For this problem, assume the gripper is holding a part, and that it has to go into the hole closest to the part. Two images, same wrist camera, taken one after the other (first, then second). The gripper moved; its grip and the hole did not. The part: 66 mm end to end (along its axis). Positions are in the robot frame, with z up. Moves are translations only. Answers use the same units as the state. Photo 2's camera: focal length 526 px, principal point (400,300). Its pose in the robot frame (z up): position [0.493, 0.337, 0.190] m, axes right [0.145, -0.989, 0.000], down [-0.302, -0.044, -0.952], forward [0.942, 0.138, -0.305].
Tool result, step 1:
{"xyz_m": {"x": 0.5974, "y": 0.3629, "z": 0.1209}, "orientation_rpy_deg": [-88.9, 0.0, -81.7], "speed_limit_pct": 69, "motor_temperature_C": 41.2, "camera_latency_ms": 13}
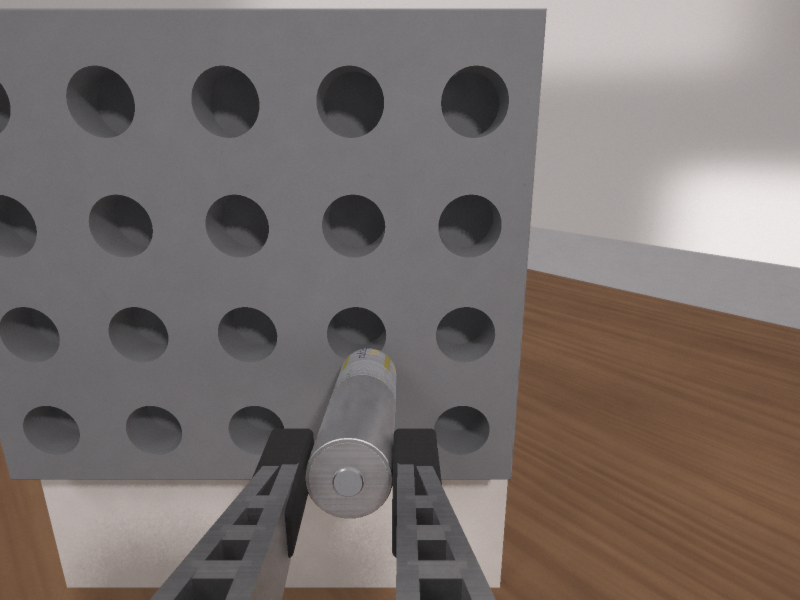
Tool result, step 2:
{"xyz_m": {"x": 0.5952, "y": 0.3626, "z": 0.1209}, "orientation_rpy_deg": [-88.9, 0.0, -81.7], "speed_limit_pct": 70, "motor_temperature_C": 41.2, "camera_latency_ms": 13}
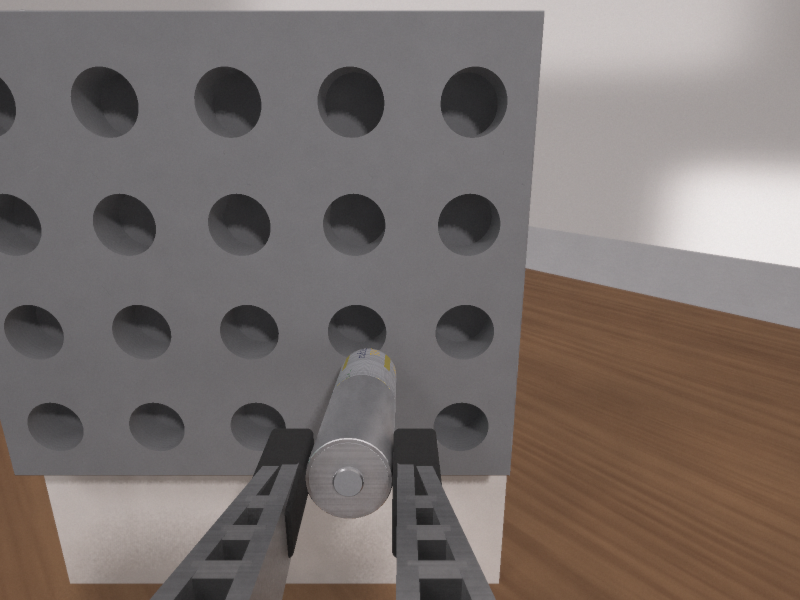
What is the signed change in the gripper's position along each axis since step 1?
{"x": -0.0022, "y": -0.0003, "z": 0.0000}

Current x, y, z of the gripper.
{"x": 0.5952, "y": 0.3626, "z": 0.1209}

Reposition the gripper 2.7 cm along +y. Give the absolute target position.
{"x": 0.5952, "y": 0.3896, "z": 0.1209}
